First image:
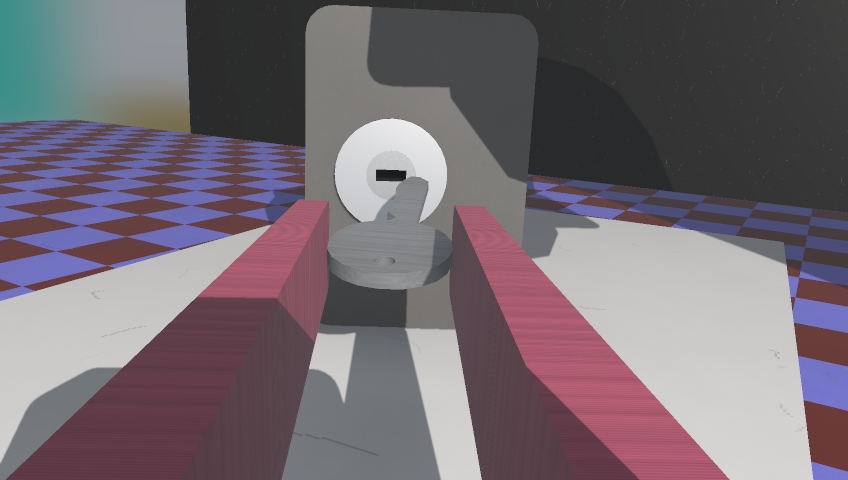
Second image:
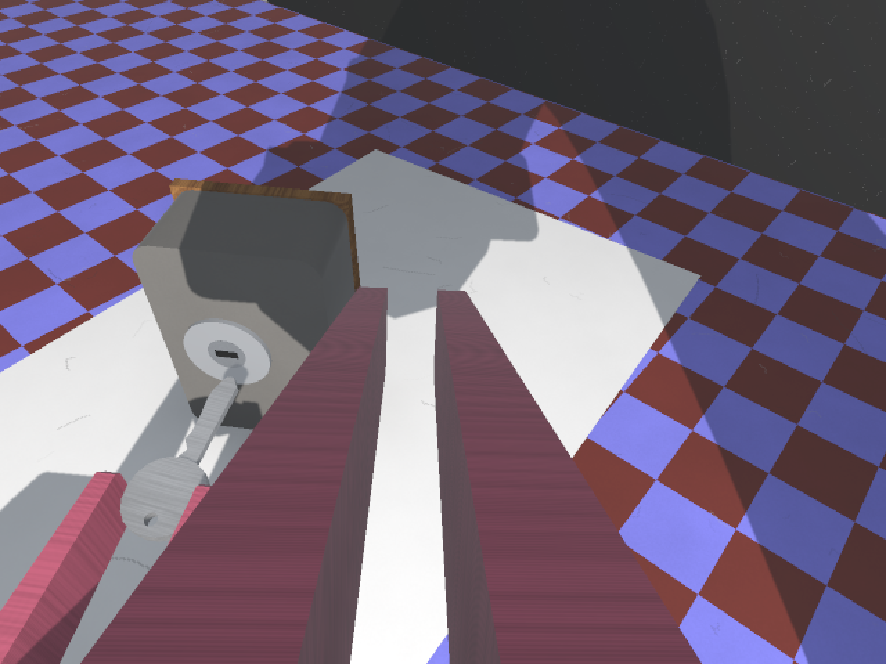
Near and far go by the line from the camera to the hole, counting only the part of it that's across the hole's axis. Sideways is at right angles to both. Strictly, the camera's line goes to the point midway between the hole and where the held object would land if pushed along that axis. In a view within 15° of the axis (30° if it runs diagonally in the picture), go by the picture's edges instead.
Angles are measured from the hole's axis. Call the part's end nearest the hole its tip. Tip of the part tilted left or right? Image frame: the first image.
Right
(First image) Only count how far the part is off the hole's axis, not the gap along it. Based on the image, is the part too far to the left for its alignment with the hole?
No
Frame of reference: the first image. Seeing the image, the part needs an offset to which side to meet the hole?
The left
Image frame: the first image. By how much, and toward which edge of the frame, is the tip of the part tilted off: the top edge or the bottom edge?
10° toward the top edge
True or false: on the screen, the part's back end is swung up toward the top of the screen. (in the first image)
False
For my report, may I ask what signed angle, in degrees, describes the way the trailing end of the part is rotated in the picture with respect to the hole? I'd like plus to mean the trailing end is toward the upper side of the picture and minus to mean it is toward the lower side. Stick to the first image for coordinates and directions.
-10°
